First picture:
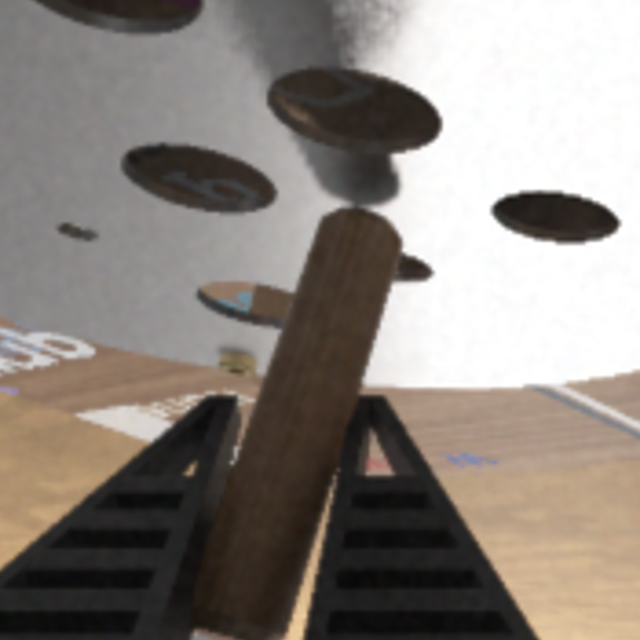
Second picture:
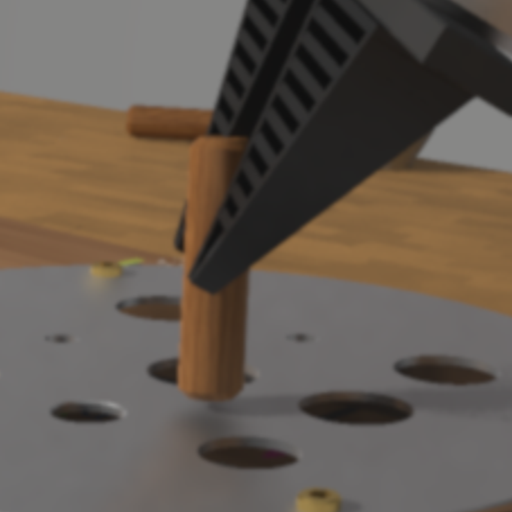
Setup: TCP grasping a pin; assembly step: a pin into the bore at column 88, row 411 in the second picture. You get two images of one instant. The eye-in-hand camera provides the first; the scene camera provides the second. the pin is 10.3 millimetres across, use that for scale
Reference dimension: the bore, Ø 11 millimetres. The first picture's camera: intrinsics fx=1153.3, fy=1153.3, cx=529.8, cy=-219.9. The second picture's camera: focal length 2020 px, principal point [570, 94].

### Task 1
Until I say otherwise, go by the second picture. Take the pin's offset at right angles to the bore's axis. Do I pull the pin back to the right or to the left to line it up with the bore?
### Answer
left
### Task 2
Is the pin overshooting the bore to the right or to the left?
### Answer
right
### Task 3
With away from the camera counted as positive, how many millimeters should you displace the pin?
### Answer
-3.8 mm
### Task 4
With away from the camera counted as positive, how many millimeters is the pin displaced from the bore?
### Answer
3.8 mm
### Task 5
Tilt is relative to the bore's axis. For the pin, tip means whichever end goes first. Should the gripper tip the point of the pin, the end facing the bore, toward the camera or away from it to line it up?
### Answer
Away from it
